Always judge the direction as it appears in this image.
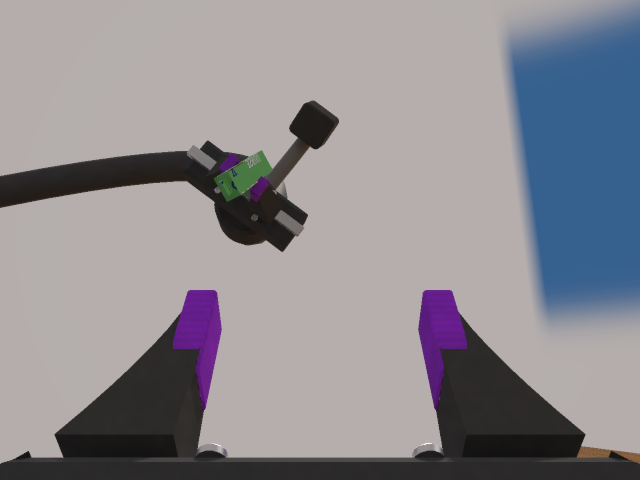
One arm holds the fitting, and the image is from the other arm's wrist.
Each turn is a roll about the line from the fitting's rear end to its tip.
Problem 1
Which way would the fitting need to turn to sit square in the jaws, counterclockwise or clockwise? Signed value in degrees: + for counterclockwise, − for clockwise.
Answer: 27
